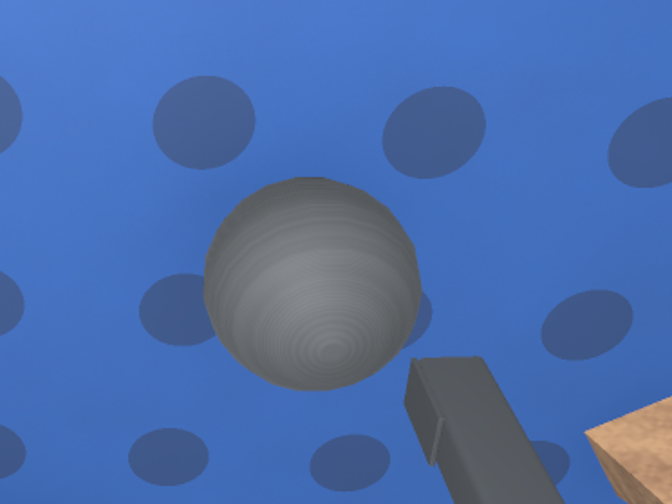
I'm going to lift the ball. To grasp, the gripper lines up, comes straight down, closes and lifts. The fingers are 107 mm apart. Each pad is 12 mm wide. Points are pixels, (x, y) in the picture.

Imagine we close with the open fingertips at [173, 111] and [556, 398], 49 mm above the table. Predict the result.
The fingers miss it, and close on air.
